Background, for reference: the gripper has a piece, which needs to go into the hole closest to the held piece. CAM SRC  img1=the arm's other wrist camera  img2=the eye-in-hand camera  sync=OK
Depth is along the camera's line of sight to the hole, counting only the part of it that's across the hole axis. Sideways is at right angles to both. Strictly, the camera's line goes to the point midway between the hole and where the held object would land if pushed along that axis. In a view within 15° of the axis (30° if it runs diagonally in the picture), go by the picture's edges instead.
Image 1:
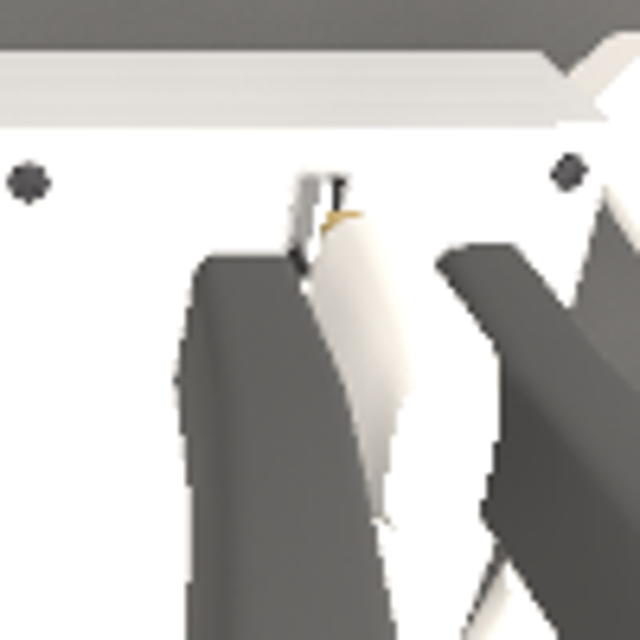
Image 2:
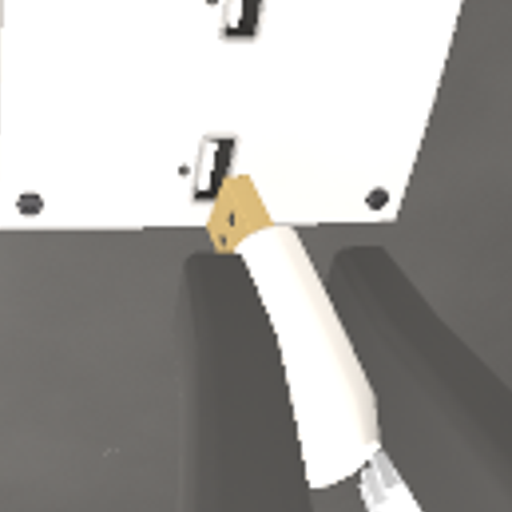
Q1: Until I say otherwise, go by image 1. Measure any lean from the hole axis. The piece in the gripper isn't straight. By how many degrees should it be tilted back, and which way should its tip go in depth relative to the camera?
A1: 17°, tip toward the camera

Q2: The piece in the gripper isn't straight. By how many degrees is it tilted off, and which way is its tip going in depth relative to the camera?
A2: 17°, tip away from the camera
